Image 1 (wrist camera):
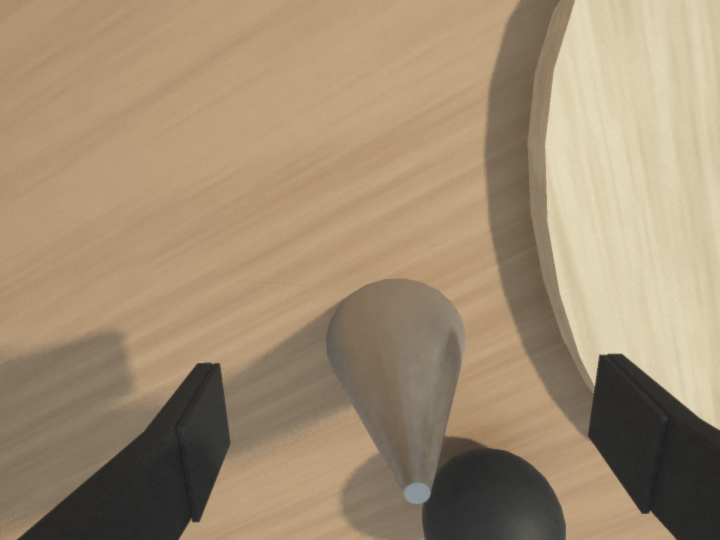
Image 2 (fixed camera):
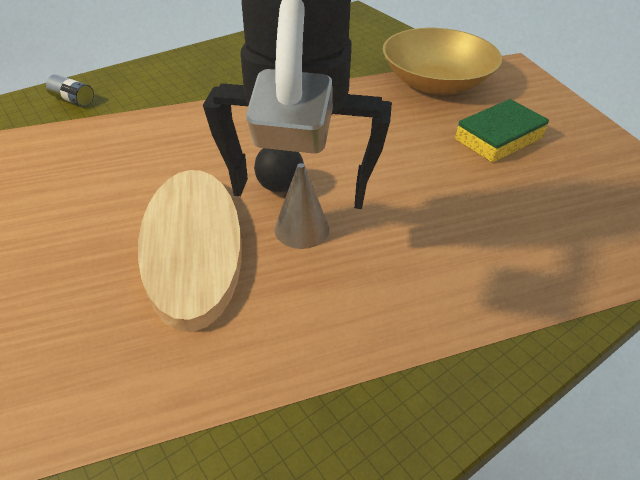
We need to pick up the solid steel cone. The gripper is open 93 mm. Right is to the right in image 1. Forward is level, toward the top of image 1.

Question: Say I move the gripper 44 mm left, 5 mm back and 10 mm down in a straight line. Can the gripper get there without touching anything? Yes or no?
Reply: No
